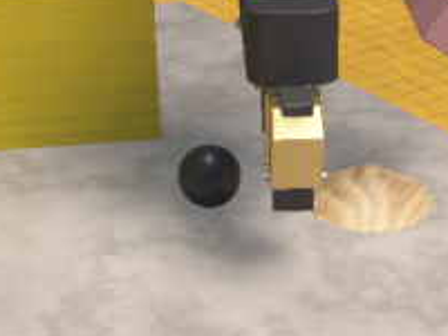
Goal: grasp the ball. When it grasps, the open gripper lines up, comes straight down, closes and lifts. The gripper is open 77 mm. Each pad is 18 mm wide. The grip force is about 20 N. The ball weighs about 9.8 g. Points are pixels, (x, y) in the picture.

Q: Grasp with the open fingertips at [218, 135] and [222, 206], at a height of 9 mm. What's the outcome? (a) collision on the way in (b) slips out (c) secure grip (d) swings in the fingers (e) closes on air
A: c
